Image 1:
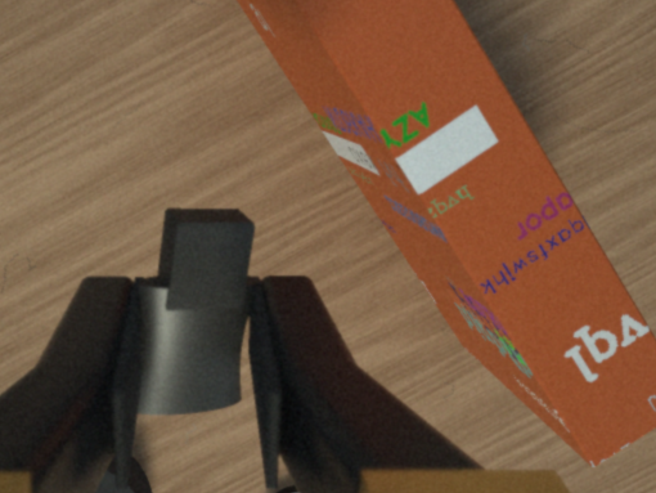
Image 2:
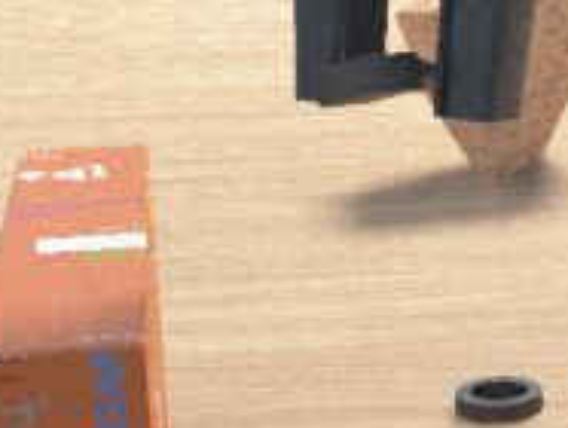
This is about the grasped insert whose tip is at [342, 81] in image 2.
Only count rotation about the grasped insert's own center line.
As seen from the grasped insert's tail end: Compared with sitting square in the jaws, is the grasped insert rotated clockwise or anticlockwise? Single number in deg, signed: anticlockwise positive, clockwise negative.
-19
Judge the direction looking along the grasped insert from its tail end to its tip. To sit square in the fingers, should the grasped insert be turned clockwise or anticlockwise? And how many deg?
Anticlockwise, 19°
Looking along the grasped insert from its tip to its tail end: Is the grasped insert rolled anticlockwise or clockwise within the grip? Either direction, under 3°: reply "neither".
Anticlockwise
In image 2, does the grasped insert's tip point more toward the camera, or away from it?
Toward
